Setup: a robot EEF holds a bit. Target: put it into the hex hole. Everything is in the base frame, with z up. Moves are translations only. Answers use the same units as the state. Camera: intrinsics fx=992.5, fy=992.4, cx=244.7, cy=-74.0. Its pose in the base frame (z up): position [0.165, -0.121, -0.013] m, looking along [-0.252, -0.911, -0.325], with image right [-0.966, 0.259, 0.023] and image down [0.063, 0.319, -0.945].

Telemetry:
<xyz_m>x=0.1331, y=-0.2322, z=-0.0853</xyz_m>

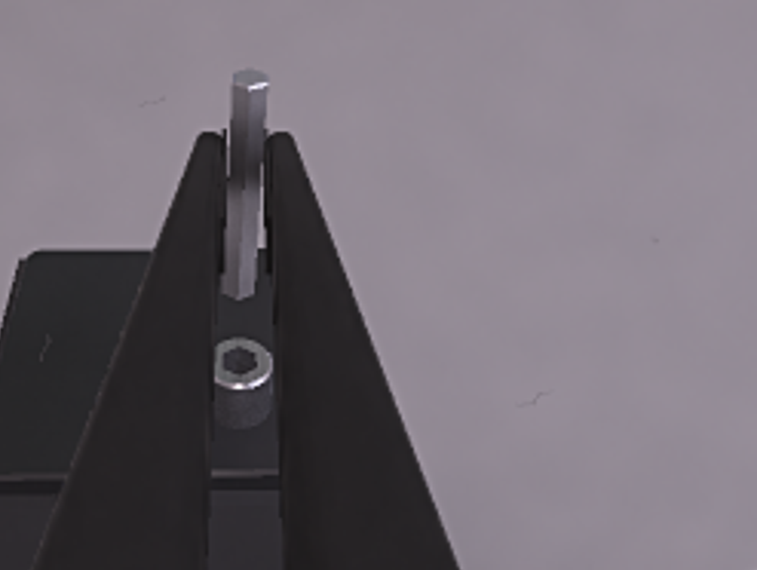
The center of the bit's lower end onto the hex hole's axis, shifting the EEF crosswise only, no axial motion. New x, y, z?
x=0.1337, y=-0.2285, z=-0.0853
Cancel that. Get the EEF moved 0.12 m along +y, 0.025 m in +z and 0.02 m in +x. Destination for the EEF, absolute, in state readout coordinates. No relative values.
x=0.1531, y=-0.1122, z=-0.0603
